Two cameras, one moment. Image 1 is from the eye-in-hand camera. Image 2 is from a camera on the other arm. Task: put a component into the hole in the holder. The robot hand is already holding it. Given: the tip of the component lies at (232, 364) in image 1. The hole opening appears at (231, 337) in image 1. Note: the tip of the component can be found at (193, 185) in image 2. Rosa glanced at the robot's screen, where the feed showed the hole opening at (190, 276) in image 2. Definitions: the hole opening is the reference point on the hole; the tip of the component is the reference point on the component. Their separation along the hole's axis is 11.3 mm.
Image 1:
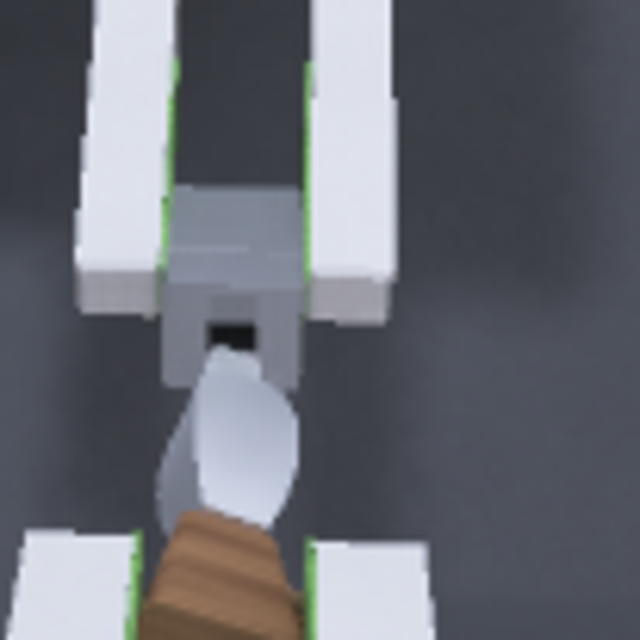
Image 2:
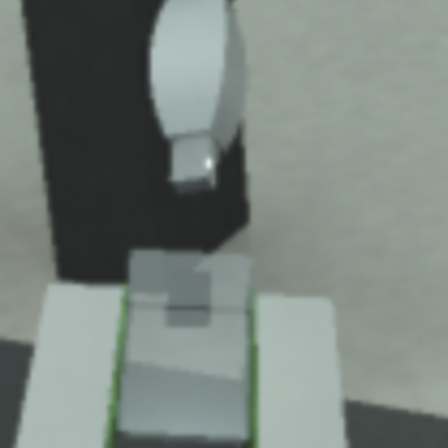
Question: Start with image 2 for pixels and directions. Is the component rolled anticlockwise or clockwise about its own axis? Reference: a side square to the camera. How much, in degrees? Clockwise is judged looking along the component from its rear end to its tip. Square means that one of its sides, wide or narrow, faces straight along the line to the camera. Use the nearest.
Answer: Hard to tell from this view: somewhere between 53.0° clockwise and 3.0° clockwise. I'd look again from closer, or from another side.
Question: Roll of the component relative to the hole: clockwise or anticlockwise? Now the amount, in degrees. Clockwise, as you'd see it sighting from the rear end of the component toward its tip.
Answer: Hard to tell from this view: probably between 51.0° clockwise and 15.0° clockwise. A closer look or another angle would help.
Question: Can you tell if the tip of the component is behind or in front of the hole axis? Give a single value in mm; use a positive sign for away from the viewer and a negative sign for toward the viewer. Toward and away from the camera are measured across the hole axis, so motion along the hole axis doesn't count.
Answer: -3.4
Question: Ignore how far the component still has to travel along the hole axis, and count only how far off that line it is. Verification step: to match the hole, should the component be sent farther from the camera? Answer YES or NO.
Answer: YES
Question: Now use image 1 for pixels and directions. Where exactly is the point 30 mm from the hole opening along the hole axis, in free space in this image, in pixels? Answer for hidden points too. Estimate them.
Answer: (225, 496)
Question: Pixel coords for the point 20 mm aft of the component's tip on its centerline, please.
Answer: (227, 474)
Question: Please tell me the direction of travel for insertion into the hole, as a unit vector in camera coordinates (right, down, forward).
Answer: [0.06, -0.54, 0.84]
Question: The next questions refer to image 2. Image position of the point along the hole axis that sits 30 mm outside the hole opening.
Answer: (200, 80)
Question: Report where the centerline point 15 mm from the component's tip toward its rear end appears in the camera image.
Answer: (198, 88)
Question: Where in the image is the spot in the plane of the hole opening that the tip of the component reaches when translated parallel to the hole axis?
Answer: (189, 263)
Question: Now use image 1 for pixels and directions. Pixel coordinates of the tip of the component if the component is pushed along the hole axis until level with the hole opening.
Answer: (234, 309)
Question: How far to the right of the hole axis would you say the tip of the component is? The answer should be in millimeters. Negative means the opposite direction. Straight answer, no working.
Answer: 0.2
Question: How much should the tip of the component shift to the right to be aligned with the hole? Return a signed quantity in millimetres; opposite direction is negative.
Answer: -0.2
